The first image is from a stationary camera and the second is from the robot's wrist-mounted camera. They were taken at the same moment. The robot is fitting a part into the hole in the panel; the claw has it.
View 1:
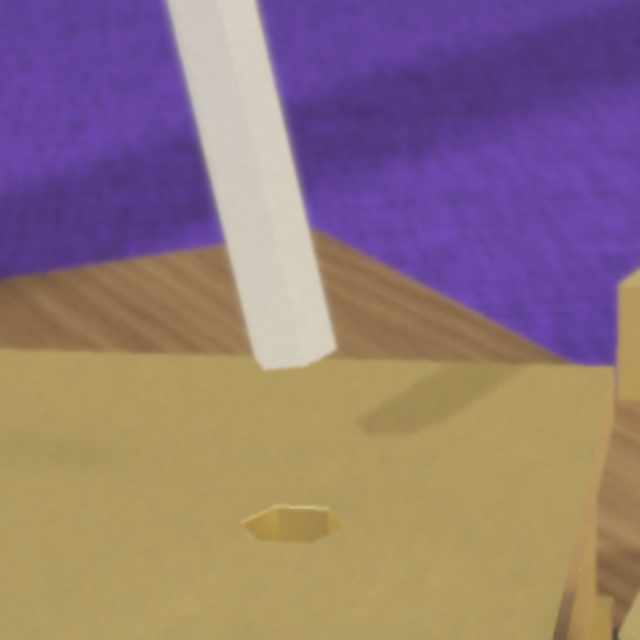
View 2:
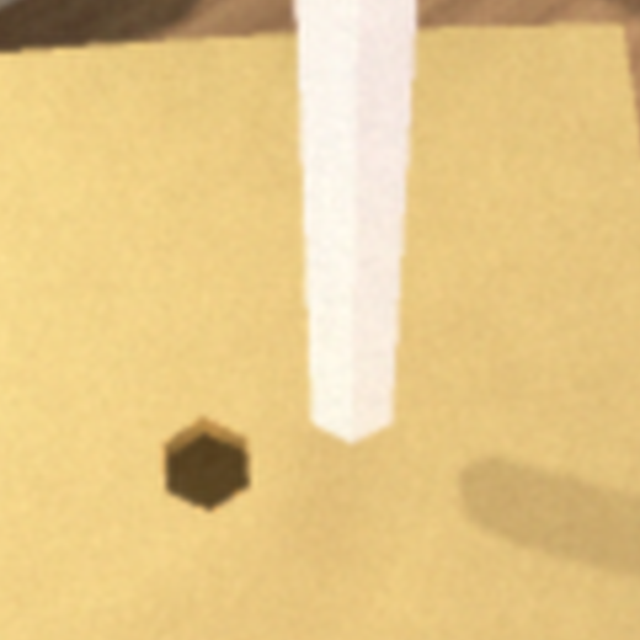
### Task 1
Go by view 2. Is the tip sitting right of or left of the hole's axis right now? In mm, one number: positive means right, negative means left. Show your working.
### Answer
Tip at (351, 403), hole at (207, 464)
Gap along the axis ≈ 14.6 mm
Pushed straight in, it lands at (343, 434)
Its miss has a component of 135.6 px right
Scale that way ≈ 8.21 px/mm
Offset = 135.6 / 8.21 = 16.5 mm
Answer: +16.5

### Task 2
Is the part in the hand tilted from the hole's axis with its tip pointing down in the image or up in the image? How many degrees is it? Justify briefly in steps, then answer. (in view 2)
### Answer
Tip at (351, 403)
50 mm back along its center line: (354, 157)
If it were straight, that would be at (394, 248)
The difference has a component of 94.2 px up in the image
At about 10.63 px/mm, that's 94.2 / 10.63 = 8.9 mm
Its top leans asin(8.9 / 50) = 10° that way, so its tip points down in the image
Answer: 10° down

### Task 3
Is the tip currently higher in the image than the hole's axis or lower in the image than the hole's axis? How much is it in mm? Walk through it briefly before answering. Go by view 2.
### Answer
Tip at (351, 403), hole at (207, 464)
Gap along the axis ≈ 14.6 mm
Pushed straight in, it lands at (343, 434)
Its miss has a component of 31.0 px up in the image
Scale that way ≈ 7.97 px/mm
Offset = 31.0 / 7.97 = 3.9 mm
Answer: 3.9 mm higher

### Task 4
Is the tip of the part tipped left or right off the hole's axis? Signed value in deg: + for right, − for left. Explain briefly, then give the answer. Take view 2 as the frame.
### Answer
Tip at (351, 403)
50 mm back along its center line: (354, 157)
If it were straight, that would be at (394, 248)
The difference has a component of 37.9 px left
At about 11.54 px/mm, that's 37.9 / 11.54 = 3.3 mm
Its top leans asin(3.3 / 50) = 4° that way, so its tip points right
Answer: +4
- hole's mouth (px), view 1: (293, 523)
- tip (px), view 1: (295, 355)
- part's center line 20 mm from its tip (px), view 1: (257, 196)
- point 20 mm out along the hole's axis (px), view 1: (287, 357)
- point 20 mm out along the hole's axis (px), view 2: (205, 422)
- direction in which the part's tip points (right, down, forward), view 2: [0.00, 0.33, 0.94]
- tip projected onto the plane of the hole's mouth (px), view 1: (299, 470)

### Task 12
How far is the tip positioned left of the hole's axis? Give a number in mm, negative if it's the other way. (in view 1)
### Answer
-0.9

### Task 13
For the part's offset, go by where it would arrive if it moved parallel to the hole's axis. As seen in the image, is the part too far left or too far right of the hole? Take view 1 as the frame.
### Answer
Too far right

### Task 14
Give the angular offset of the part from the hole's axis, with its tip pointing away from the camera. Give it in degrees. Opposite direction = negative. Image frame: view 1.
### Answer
+1
